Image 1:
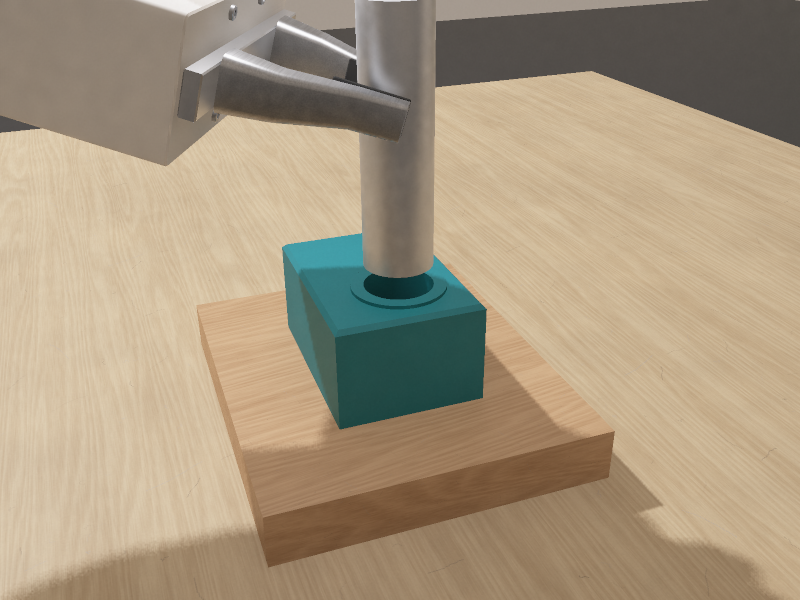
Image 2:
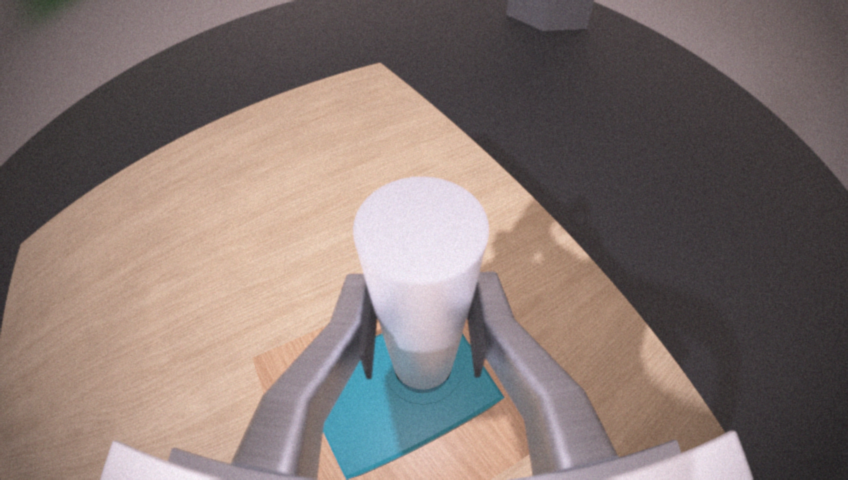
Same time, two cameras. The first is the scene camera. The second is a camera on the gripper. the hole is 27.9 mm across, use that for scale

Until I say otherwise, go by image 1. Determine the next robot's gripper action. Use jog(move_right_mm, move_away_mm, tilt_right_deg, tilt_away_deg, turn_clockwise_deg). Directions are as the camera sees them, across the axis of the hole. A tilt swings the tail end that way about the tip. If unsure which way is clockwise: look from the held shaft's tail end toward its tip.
jog(0.0, 0.1, 0, 0, 0)
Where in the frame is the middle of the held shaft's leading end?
[398, 262]
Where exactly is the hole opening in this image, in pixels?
[398, 283]
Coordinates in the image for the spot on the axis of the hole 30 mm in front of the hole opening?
[397, 212]
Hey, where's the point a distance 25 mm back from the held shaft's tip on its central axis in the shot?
[397, 202]
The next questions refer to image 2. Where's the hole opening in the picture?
[422, 365]
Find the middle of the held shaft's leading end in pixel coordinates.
[422, 360]
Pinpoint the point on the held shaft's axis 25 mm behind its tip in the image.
[422, 343]
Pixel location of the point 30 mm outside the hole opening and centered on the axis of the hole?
[422, 346]
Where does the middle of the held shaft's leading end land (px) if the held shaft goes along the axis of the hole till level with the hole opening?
[423, 365]
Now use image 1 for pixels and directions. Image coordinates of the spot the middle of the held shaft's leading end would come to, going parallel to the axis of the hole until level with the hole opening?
[398, 283]
